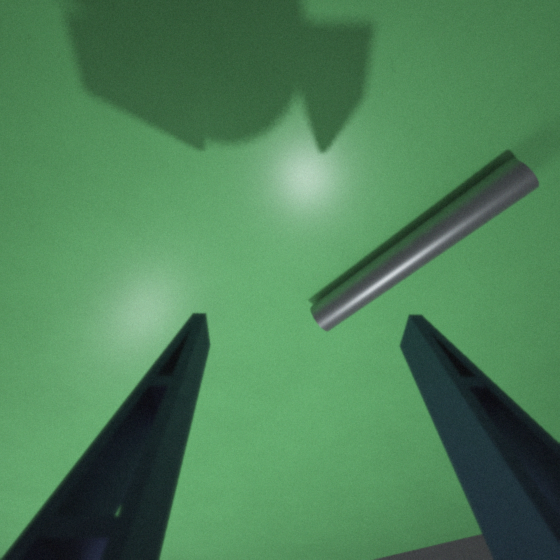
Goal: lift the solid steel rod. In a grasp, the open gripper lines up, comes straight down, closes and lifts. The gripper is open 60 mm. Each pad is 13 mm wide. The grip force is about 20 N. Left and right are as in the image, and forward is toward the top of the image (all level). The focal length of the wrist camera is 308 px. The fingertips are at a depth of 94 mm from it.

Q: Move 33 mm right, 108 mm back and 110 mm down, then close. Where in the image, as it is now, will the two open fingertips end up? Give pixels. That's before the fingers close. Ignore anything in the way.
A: (292, 341) and (368, 341)

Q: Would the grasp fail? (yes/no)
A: yes

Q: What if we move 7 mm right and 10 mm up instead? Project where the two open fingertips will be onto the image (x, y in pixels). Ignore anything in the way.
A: (227, 352) and (441, 353)

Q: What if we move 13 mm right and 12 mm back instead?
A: (252, 358) and (434, 359)
